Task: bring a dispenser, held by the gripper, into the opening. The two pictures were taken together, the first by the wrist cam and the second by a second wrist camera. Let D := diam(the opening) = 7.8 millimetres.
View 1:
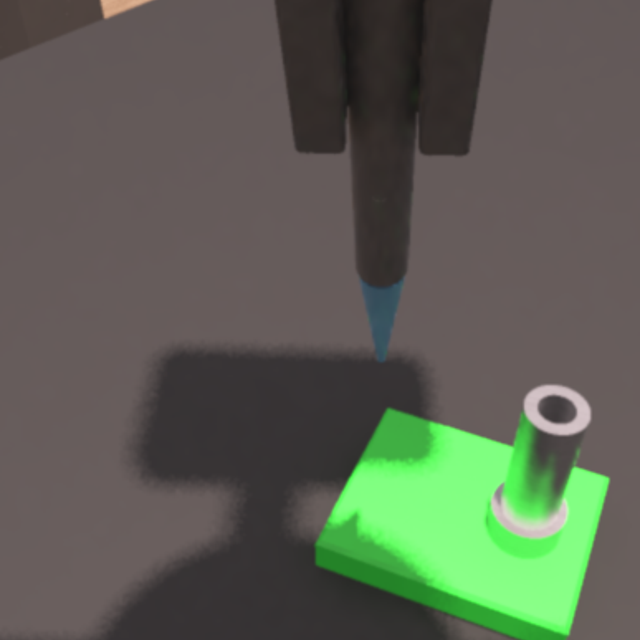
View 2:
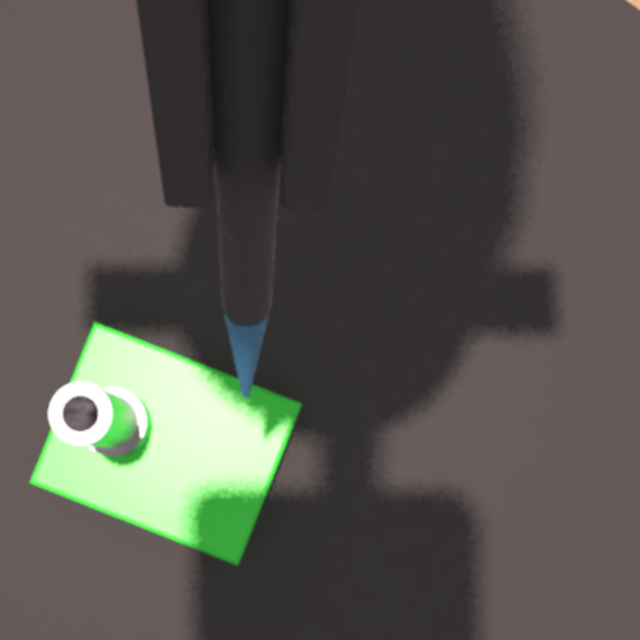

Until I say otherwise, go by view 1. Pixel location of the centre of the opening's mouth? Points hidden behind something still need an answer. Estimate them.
x=557, y=409
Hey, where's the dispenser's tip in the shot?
x=381, y=358
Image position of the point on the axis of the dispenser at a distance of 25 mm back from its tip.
x=381, y=287
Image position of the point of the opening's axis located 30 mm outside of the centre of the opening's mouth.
x=591, y=288
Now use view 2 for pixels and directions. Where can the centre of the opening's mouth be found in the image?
x=80, y=413
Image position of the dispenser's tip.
x=245, y=394
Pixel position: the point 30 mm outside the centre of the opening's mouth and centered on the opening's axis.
x=37, y=402
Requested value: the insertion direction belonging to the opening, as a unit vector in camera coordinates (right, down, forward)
[0.01, 0.03, 1.00]
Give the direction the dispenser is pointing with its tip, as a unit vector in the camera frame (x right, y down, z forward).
[-0.03, 0.38, 0.92]
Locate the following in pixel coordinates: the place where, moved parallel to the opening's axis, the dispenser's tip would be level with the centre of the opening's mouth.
x=248, y=400
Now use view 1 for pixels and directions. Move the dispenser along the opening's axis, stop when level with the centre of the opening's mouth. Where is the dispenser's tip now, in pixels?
x=378, y=415
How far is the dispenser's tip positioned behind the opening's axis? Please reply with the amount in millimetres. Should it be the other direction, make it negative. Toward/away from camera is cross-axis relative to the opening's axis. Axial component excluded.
-9.4
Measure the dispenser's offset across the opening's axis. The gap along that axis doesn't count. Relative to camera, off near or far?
Near
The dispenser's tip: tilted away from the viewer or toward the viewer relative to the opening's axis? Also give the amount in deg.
away, 21°
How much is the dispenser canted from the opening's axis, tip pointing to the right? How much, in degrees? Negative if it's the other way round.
-2
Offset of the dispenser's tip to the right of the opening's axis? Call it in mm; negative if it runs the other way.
-33.3
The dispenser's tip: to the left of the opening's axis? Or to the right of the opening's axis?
left
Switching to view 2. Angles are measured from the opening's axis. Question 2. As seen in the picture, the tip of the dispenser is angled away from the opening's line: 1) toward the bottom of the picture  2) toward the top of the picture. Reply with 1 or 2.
1
